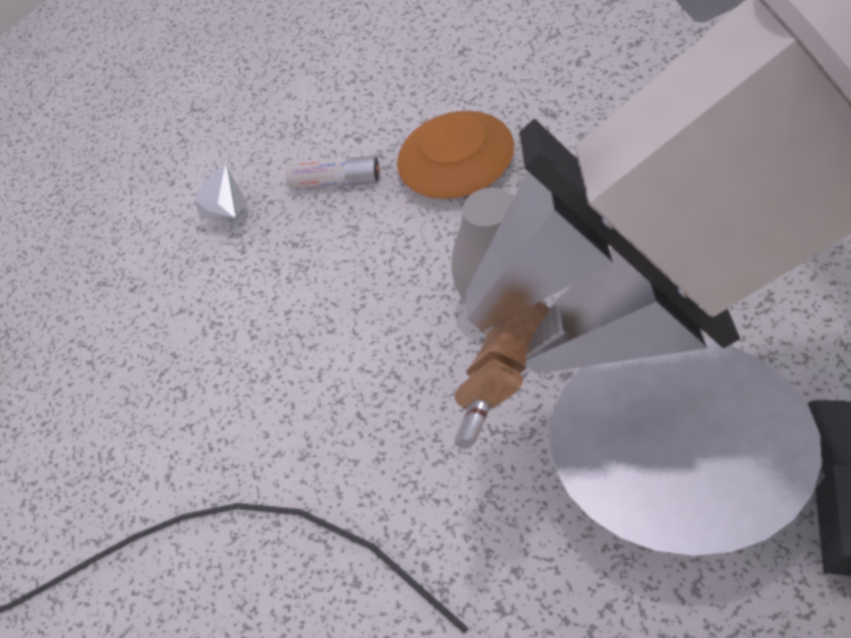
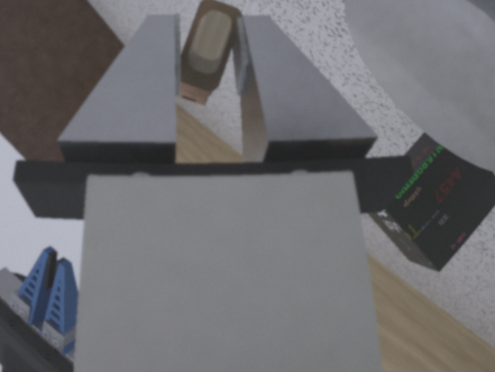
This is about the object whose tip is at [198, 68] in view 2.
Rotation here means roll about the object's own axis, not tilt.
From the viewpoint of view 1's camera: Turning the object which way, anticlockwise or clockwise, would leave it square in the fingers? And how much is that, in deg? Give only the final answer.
20° clockwise
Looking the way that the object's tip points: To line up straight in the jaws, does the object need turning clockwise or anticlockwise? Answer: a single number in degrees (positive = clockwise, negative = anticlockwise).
-20
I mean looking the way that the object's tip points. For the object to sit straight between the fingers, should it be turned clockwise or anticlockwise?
anticlockwise
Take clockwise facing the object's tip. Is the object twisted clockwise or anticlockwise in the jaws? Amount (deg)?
20° anticlockwise
